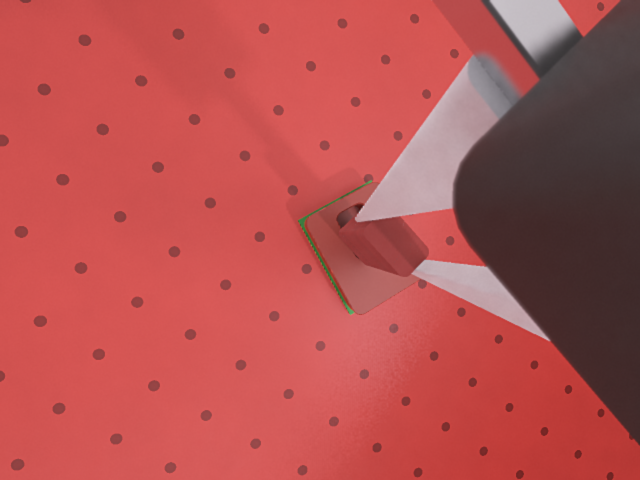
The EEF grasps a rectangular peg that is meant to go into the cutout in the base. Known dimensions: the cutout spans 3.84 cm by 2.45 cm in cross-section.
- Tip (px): (362, 240)
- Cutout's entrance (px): (360, 230)
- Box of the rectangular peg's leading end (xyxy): [336, 213, 387, 267]
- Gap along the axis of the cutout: 2 mm
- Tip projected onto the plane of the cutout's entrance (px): (361, 240)
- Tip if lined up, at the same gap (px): (361, 230)
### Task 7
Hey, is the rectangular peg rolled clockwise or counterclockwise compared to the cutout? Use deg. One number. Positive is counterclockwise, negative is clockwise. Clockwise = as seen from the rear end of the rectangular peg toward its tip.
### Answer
15
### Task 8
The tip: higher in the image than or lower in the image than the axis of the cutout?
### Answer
Lower
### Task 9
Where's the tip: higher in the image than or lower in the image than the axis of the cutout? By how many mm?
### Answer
8 mm lower
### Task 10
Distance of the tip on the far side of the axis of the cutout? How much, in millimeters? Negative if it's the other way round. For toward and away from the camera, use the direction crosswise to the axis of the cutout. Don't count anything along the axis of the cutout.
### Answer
0
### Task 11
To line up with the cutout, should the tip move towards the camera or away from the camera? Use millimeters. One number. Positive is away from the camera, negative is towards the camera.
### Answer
0
